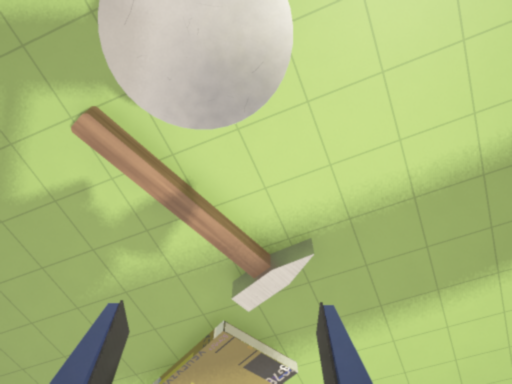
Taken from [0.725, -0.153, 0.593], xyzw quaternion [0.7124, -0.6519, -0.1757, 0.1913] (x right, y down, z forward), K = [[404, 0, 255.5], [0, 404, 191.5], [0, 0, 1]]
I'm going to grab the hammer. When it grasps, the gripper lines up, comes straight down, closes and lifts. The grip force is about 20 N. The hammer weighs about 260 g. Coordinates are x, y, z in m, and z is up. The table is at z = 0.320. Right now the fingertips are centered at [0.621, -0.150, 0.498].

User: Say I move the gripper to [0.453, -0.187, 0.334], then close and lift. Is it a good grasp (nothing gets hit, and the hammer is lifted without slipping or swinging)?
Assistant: No
